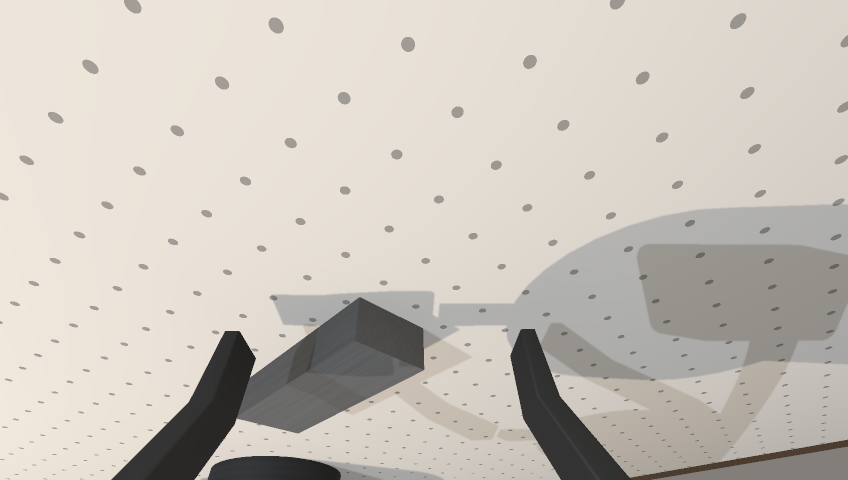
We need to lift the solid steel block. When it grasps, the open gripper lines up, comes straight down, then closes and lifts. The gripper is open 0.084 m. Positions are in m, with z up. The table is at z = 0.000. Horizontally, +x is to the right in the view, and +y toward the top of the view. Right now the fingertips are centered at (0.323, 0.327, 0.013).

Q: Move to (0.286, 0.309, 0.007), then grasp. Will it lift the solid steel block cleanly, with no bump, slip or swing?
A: No.
